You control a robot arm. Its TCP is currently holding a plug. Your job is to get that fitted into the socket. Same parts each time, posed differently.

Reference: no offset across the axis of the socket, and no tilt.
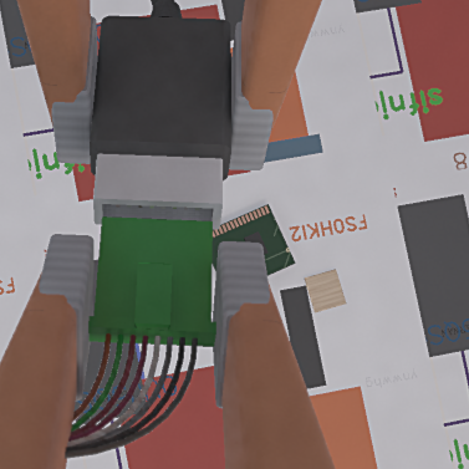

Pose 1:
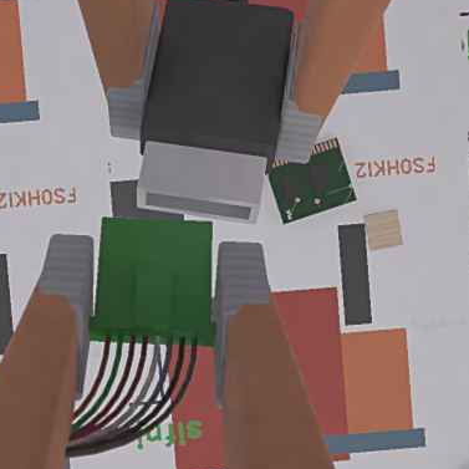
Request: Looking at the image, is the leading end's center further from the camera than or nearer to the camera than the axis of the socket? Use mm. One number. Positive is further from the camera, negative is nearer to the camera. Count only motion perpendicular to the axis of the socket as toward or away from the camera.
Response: -5.9

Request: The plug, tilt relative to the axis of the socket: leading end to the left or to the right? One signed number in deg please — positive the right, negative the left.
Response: -7

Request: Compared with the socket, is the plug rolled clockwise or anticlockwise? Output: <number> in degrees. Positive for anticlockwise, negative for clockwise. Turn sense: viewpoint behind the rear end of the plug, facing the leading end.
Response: 0

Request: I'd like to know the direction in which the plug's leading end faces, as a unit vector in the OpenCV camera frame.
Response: [0.06, -0.85, 0.52]
